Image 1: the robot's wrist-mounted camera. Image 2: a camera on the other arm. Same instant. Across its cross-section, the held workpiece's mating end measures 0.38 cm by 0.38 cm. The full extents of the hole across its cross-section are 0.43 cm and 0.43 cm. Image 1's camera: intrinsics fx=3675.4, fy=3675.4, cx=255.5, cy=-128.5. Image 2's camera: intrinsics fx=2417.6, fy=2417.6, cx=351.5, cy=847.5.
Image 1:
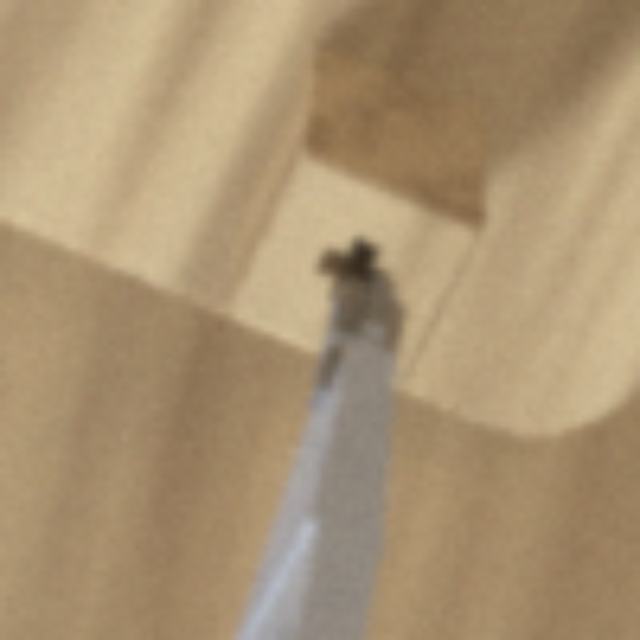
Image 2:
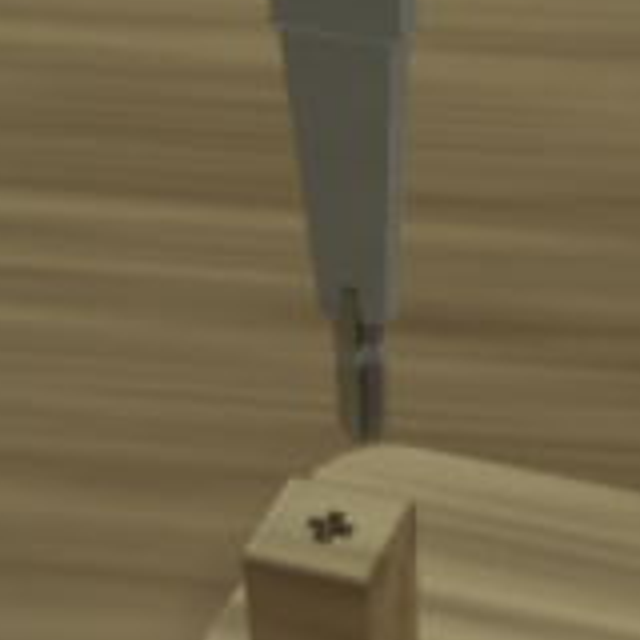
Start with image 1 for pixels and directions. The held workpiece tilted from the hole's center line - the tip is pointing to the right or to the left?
Right

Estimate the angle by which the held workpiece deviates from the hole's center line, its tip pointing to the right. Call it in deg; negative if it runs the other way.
4

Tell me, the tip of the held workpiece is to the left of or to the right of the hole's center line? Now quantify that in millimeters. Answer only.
Right, 1 mm

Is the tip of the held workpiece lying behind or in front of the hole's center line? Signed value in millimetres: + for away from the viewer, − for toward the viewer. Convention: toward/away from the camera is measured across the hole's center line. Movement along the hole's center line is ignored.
-3

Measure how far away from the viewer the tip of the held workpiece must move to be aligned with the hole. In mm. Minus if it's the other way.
3

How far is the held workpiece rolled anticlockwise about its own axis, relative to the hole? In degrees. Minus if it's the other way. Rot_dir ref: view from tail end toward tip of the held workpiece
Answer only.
-2
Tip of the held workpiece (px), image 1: (372, 296)
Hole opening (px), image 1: (354, 272)
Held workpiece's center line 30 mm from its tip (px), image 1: (314, 562)
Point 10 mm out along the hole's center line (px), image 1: (348, 347)
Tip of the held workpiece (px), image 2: (364, 434)
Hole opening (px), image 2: (328, 527)
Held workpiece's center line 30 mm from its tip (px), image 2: (347, 87)
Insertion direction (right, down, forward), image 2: [0.04, 0.68, 0.73]
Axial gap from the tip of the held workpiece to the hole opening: 10 mm
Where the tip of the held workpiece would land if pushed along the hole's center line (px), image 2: (368, 534)
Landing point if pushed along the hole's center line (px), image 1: (376, 220)

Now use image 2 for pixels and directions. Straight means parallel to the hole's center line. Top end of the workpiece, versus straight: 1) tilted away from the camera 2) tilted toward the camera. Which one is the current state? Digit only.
1

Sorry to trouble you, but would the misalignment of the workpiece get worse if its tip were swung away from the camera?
No

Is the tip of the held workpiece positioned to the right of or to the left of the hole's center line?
Right

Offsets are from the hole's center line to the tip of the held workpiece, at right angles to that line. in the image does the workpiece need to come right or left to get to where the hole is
left
